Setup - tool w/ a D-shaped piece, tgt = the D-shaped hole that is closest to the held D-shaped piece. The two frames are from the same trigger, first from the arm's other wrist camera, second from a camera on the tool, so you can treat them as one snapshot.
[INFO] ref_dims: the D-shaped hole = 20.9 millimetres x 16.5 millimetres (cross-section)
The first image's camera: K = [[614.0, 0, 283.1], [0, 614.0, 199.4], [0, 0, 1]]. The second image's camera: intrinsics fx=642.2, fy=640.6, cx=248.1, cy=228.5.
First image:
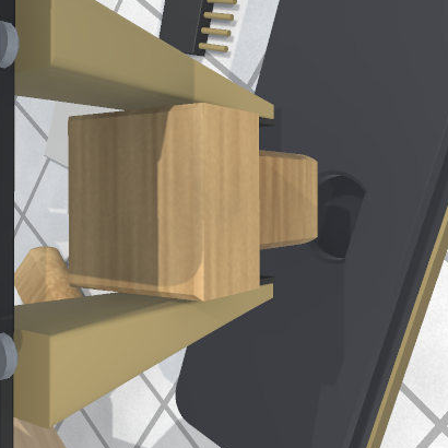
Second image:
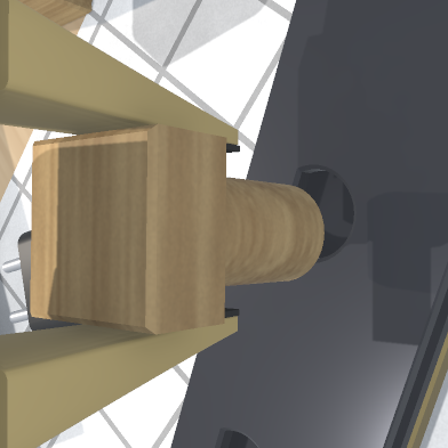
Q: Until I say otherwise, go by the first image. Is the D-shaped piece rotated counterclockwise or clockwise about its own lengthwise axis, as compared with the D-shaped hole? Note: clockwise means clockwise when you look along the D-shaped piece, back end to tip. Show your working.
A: Across its tip, its midline runs from (296, 159) to (297, 238)
Matched to the D-shaped hole, that would run from (308, 161) to (286, 236)
So it's rolled about 19° counterclockwise
=> counterclockwise
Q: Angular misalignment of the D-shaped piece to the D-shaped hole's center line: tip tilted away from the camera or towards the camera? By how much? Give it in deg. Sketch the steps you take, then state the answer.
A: If it were straight, the D-shaped piece would be seen about 33° from end-on
It's seen about 30° from end-on
Its back end leans 33 - 30 = 3° towards the camera, so its tip points away from the camera
=> away, 3 degrees
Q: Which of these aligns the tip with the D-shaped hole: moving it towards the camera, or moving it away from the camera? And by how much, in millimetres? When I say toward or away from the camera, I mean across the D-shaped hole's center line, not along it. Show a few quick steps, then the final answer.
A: The first image: tip at (297, 199), D-shaped hole at (332, 217)
The second image: tip at (285, 232), D-shaped hole at (310, 213)
Let g be the gap along the axis, d the offset away from the first image's camera, and s the offset downward in the first image
s ≈ -4.4 mm
In the first image it looks 7.8 mm out along the axis: 0.5 g + 0.87 d + 0.03 s = 7.8
In the second image it looks 5.1 mm out along the axis: 0.48 g - 0.87 d + 0.07 s = 5.1
Solving: g = 13.6 mm, d = 1.3 mm
=> towards, 1.3 mm
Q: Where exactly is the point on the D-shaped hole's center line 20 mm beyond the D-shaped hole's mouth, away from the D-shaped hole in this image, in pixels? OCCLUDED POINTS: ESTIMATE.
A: (286, 219)
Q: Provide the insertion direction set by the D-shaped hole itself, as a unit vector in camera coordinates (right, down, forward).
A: [0.57, 0.00, 0.82]
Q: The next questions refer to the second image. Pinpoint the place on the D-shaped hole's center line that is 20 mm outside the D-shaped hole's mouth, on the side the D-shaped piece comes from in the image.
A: (263, 211)
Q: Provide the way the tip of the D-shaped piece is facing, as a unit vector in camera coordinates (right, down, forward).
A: [0.61, 0.02, 0.79]
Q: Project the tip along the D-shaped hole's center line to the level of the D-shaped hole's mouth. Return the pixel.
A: (316, 232)
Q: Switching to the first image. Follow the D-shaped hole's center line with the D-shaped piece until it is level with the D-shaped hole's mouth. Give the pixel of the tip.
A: (327, 199)
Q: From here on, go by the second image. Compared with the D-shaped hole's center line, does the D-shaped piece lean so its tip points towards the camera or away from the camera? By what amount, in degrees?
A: towards, 3 degrees
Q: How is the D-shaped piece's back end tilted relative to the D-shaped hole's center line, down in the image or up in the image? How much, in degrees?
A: up, 1 degree
